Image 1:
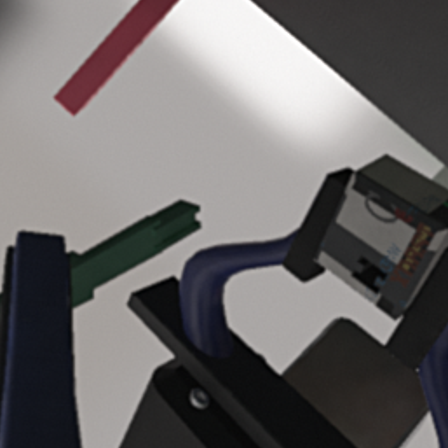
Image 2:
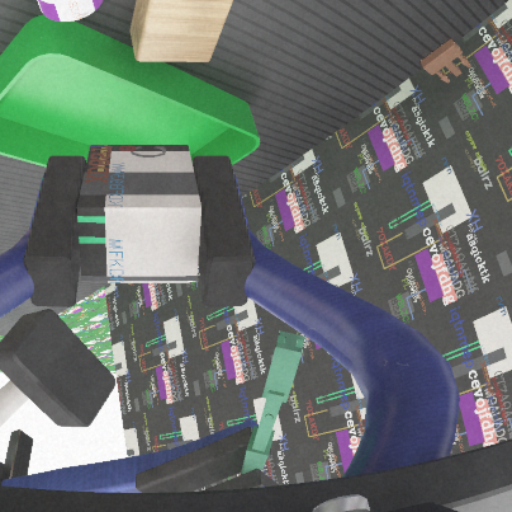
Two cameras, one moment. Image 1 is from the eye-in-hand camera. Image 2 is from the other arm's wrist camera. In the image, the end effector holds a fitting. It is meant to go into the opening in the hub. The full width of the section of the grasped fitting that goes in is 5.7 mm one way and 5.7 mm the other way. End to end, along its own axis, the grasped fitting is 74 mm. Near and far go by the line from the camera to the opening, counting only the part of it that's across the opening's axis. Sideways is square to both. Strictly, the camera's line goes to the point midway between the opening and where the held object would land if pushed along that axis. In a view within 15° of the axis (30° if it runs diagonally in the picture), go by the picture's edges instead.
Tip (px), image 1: (191, 213)
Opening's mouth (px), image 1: (368, 274)
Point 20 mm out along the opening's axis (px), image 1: (319, 312)
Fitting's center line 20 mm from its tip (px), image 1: (133, 245)
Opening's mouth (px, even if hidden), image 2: (129, 264)
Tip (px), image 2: (290, 341)
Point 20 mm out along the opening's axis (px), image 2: (130, 342)
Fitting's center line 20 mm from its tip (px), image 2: (272, 403)
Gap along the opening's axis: 20.2 mm
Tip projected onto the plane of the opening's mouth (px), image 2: (306, 264)
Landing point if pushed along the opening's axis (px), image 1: (243, 187)

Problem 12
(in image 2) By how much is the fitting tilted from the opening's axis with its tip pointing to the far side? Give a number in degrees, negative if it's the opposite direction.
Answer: 1

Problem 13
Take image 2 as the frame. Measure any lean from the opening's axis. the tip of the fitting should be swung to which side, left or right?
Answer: left

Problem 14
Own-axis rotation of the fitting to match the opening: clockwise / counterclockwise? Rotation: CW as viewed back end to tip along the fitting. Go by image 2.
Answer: Clockwise

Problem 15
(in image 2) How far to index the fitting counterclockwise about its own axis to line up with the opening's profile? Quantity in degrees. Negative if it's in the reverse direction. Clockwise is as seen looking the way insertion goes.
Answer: -22

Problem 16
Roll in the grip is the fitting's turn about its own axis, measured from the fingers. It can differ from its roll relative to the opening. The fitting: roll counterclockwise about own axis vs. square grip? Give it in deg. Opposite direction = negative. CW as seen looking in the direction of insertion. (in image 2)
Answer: 22

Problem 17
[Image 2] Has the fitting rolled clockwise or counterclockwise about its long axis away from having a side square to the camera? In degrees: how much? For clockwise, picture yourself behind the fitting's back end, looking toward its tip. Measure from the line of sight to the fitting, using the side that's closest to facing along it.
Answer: 2° clockwise

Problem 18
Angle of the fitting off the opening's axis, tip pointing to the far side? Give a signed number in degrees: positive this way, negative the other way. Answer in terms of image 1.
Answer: 0
